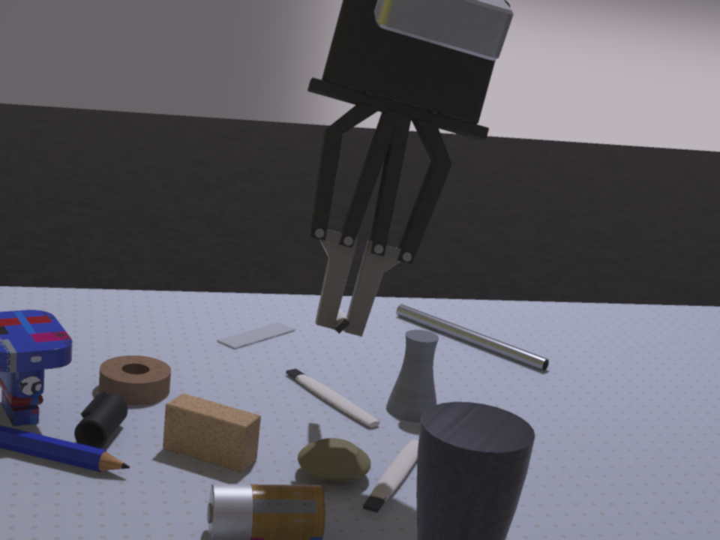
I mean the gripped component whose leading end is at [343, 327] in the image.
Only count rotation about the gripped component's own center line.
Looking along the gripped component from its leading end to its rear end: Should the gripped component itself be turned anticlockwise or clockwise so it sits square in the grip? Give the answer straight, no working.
anticlockwise
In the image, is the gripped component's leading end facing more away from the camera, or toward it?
toward
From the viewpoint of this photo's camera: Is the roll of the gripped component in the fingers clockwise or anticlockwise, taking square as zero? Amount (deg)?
clockwise, 31 deg
